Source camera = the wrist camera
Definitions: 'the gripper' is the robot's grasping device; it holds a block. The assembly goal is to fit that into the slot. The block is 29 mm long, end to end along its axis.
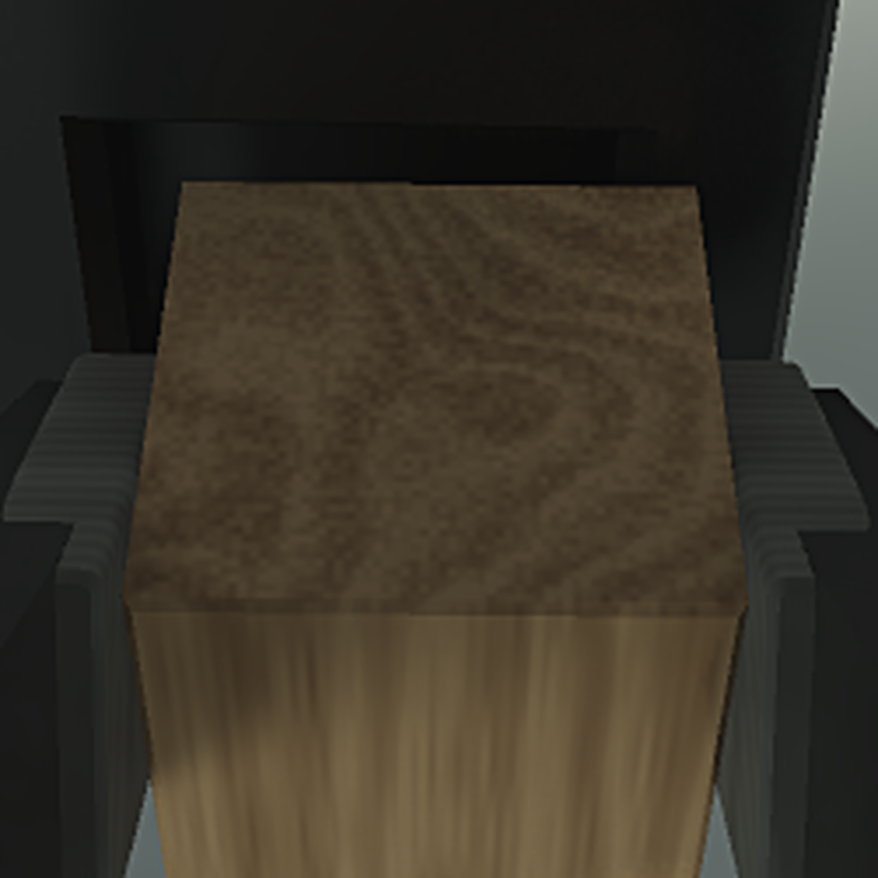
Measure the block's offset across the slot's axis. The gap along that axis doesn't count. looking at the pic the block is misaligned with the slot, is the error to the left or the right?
to the right
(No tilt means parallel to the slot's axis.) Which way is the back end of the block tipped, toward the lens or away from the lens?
Away from the lens
